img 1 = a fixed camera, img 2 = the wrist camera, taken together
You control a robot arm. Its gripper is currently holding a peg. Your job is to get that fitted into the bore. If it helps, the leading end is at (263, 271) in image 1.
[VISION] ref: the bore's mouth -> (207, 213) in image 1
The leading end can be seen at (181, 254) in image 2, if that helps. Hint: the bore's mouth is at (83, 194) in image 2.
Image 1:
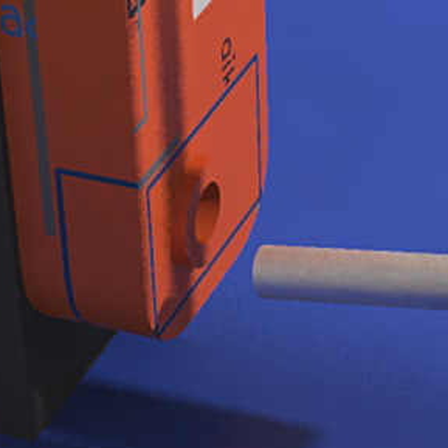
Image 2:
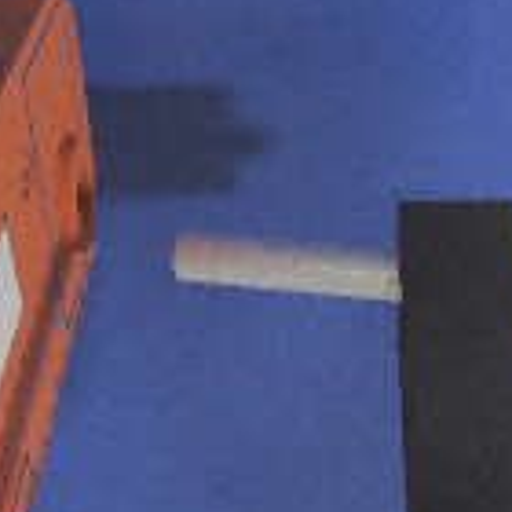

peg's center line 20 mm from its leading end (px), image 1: (412, 280)
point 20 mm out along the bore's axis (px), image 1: (351, 241)
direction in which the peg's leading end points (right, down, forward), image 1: [-0.90, -0.08, 0.43]
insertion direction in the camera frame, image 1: [-0.92, -0.21, 0.33]
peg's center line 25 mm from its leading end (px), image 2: (369, 272)
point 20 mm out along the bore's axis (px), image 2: (238, 192)
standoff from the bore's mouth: 11.8 mm
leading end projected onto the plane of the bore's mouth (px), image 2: (94, 255)
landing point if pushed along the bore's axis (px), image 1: (178, 254)

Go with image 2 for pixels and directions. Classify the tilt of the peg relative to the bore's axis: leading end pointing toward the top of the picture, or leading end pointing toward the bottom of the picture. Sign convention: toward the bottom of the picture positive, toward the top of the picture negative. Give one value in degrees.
-6

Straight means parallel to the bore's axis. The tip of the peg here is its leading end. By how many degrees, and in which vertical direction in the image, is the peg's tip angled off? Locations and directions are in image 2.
6° up

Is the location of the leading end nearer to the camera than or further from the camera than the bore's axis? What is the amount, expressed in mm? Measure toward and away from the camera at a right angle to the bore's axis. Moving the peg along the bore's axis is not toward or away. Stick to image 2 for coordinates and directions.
further, 5.9 mm

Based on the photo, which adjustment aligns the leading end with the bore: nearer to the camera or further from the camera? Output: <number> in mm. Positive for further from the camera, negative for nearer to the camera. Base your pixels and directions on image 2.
-5.9

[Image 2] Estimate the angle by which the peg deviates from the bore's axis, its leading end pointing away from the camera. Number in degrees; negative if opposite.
8

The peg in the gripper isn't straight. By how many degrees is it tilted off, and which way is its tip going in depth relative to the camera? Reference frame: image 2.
8°, tip away from the camera

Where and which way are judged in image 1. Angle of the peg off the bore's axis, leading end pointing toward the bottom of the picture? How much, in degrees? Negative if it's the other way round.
8

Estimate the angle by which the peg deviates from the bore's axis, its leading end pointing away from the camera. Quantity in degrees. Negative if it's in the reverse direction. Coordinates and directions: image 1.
6

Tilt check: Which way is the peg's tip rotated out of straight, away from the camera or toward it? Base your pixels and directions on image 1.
The tip is rotated 6° away from the camera.

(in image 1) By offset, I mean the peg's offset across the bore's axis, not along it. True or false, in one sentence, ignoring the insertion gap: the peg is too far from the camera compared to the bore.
False, it is not too far from the camera.

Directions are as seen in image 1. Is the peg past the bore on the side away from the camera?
No
